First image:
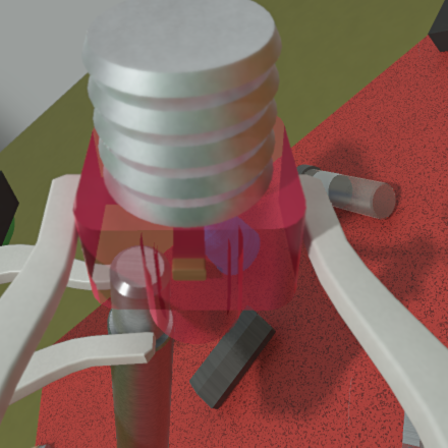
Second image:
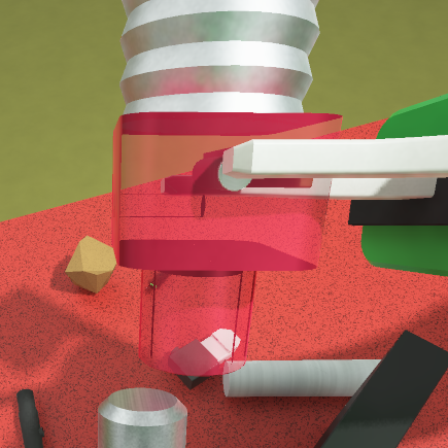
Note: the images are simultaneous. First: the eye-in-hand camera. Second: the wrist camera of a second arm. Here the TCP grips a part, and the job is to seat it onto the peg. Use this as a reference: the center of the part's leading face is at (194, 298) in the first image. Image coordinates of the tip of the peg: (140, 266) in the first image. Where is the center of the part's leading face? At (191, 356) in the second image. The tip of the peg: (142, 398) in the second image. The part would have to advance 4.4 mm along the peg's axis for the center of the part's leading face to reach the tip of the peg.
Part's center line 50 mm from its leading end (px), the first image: (185, 143)
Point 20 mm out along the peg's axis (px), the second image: (145, 295)
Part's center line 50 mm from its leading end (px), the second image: (211, 98)
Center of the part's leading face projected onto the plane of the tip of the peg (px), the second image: (190, 375)
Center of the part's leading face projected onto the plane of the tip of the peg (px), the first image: (193, 309)
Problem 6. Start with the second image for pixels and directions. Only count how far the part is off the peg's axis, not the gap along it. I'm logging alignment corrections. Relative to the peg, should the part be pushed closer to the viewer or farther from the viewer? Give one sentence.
It should be pushed closer to the viewer.
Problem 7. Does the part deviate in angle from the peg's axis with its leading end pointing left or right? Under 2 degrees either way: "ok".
ok
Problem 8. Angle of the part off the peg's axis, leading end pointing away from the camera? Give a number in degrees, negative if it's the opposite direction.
5
